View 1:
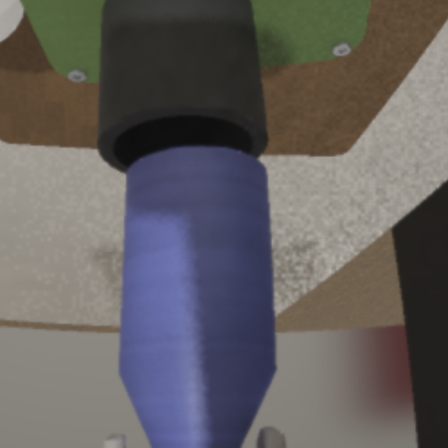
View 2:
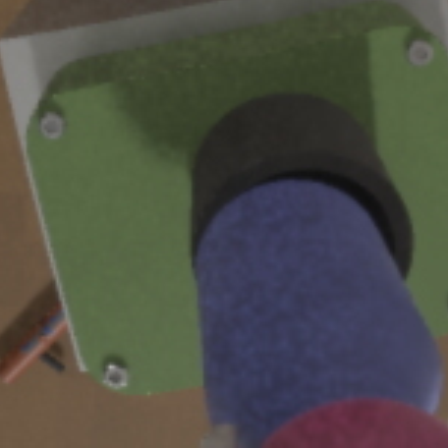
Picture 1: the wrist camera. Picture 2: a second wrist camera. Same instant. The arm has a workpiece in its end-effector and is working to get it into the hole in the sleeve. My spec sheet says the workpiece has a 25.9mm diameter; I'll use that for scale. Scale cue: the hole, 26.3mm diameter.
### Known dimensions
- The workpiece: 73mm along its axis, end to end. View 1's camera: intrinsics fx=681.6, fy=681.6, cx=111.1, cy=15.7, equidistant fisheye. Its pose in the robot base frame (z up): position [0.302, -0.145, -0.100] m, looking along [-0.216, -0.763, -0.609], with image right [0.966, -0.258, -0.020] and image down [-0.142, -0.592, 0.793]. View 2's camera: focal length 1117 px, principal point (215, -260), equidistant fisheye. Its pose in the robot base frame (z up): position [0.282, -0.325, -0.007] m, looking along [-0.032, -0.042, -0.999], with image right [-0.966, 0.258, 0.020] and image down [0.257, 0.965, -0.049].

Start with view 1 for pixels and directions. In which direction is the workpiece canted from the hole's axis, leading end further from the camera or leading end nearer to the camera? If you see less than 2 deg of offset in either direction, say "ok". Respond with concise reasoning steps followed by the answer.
If it were straight, the workpiece would be seen about 66° from end-on
It's seen about 67° from end-on
Its tail end leans 67 - 66 = 1° further from the camera, so its leading end points nearer to the camera
Answer: ok
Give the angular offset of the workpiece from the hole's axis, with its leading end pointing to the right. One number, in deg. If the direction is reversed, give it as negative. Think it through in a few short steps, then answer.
Leading end at (196, 175)
30 mm back along its center line: (197, 336)
If it were straight, that would be at (202, 336)
The difference has a component of 4.6 px to the left
At about 6.03 px/mm, that's 4.6 / 6.03 = 0.8 mm
Its tail end leans asin(0.8 / 30) = 2° that way, so its leading end points to the right
Answer: 2
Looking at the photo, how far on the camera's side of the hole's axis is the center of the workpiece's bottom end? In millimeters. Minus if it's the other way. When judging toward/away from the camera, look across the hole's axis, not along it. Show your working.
View 1: leading end at (196, 175), hole at (183, 149)
View 2: leading end at (289, 265), hole at (303, 253)
Let g be the gap along the axis, d the offset away from view 1's camera, and s the offset to the right in view 1
s ≈ 2.3 mm
In view 1 it looks 4.9 mm out along the axis: 0.9 g + 0.44 d = 4.9
In view 2 it looks 1.2 mm out along the axis: 0.41 g - 0.91 d - 0.11 s = 1.2
Solving: g = 5.1 mm, d = 0.7 mm
Answer: -0.7
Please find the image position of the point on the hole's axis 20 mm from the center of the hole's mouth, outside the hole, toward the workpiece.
(186, 251)
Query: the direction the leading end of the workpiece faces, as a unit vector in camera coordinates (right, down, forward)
[0.04, -0.80, 0.59]
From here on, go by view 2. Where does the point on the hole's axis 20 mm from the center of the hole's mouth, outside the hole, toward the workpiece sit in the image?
(318, 314)
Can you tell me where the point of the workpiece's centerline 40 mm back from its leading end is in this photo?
(330, 405)
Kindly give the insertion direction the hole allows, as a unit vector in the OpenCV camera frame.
[-0.02, 0.05, 1.00]
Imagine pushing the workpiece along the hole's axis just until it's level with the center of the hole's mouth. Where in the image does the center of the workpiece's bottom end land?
(286, 251)
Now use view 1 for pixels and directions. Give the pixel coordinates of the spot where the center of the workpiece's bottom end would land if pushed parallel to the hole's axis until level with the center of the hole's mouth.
(195, 150)
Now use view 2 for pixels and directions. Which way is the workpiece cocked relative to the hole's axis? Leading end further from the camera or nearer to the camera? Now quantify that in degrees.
further, 1 deg
